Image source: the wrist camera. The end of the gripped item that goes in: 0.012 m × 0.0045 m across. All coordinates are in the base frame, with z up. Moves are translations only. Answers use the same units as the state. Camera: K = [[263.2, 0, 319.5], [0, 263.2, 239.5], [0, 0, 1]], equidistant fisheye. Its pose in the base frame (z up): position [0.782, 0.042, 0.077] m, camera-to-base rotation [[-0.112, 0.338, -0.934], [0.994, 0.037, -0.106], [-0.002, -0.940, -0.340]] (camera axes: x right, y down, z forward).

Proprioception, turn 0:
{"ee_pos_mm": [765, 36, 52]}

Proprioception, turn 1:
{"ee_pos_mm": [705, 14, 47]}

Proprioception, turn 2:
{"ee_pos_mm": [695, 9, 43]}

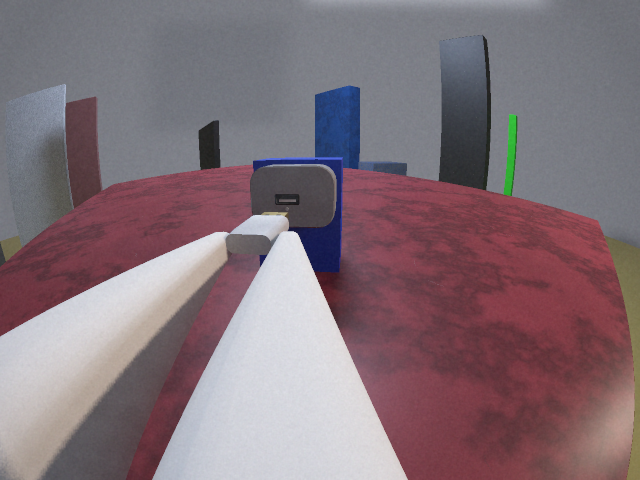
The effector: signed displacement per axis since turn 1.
[-10, -5, -4]
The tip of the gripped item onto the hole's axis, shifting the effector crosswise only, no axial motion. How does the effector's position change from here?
[0, 1, 4]
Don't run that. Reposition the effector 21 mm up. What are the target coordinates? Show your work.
Now at [695, 9, 43]
Move by [0, 0, 21]
x: 695 + 0 = 695
y: 9 + 0 = 9
z: 43 + 21 = 64
So: [695, 9, 64]
